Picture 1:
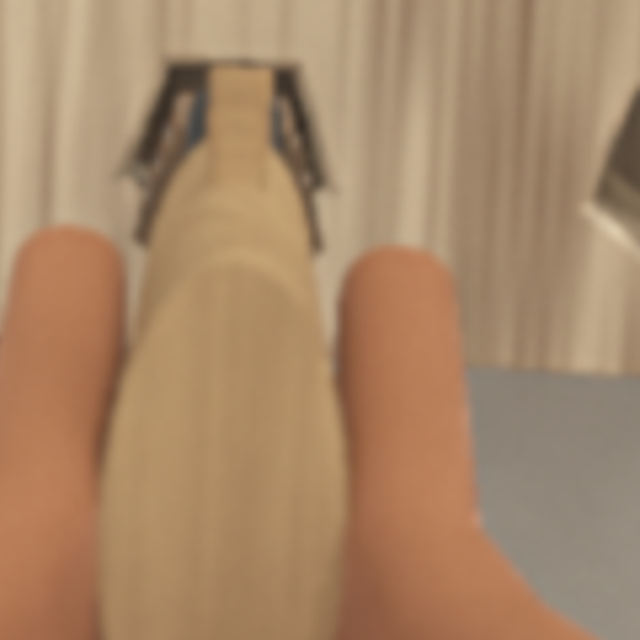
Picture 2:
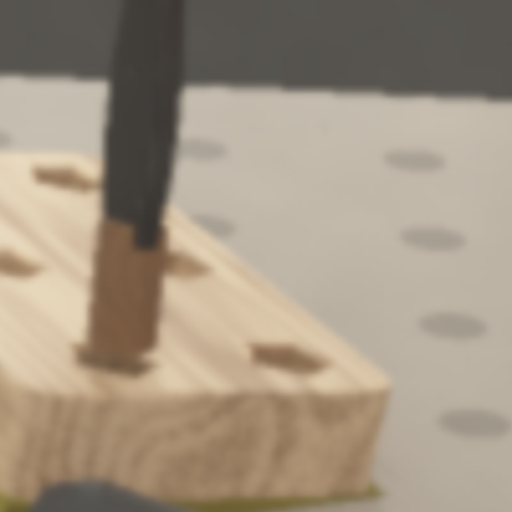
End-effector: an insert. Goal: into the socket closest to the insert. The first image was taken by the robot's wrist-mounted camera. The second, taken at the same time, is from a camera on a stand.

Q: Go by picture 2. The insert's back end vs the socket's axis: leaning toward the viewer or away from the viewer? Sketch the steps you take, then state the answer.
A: If it were straight, the insert would be seen about 71° from end-on
It's seen about 80° from end-on
Its back end leans 80 - 71 = 9° away from the viewer, so its leading end points toward the viewer
Answer: Away
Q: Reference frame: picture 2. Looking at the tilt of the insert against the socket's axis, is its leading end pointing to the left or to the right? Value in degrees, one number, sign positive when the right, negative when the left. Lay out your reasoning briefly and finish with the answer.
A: Leading end at [118, 349]
30 mm back along its center line: [139, 143]
If it were straight, that would be at [155, 152]
The difference has a component of 17.3 px to the left
At about 6.81 px/mm, that's 17.3 / 6.81 = 2.5 mm
Its back end leans asin(2.5 / 30) = 5° that way, so its leading end points to the right
Answer: 5
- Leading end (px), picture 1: [230, 170]
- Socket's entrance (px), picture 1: [227, 152]
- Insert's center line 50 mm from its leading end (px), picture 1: [227, 312]
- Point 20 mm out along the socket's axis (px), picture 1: [221, 258]
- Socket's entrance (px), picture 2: [113, 359]
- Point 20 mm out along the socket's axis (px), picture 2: [137, 229]
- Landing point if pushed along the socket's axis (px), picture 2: [116, 360]
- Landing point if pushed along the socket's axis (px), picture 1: [230, 161]
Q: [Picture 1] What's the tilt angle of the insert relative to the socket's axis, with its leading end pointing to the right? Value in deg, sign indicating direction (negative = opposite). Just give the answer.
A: 0
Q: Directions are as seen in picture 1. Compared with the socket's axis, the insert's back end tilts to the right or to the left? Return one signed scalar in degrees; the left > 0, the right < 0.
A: 0
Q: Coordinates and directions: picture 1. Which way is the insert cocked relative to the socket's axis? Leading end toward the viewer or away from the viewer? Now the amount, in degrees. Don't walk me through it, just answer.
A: Away, 10°
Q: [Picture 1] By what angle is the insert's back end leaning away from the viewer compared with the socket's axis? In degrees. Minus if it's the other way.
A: -10
